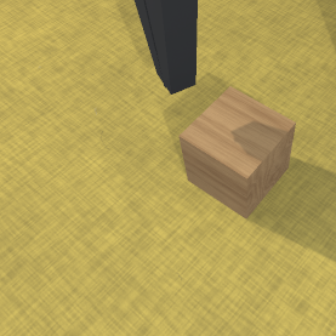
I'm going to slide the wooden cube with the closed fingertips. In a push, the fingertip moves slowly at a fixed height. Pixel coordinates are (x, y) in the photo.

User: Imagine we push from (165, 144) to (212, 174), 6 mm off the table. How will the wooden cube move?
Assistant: It slides, and turns counterclockwise by about 35° (seen from above).
